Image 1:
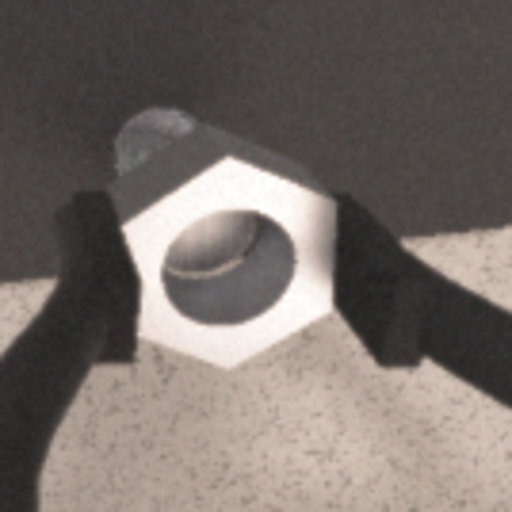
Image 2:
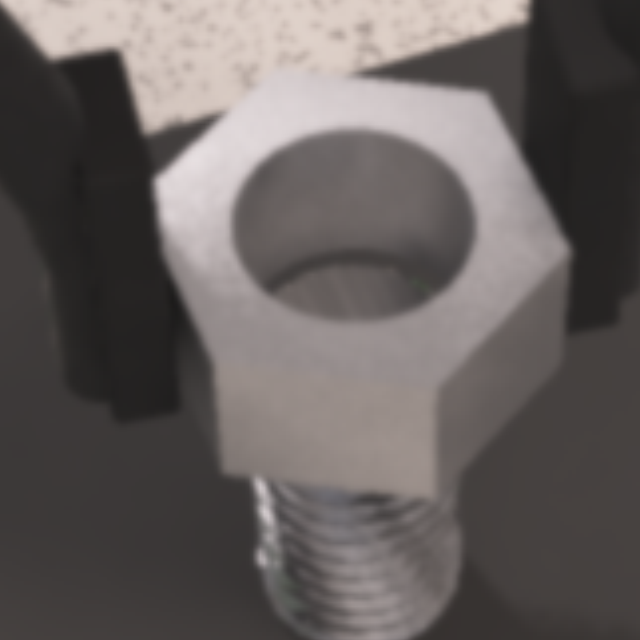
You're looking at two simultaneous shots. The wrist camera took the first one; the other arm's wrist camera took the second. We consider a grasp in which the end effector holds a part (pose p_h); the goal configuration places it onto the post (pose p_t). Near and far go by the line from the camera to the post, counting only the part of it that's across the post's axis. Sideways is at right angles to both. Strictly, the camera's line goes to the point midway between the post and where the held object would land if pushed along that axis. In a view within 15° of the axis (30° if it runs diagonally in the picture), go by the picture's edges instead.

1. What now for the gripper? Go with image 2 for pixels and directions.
It's lined up and straight, so slide it straight on.
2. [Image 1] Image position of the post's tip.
(201,225)
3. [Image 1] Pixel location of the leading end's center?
(202,224)
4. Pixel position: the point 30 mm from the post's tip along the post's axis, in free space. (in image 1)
(249,310)
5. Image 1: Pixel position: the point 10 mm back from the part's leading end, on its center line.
(217,249)
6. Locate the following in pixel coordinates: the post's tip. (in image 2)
(354,346)
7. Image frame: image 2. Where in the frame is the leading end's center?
(356,341)
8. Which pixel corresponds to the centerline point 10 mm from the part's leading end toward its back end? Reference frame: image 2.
(354,273)
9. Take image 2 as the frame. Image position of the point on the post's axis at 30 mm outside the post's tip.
(349,127)
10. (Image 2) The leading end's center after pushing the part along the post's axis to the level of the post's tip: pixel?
(356,343)
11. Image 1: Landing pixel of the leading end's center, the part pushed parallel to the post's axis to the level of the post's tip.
(202,223)
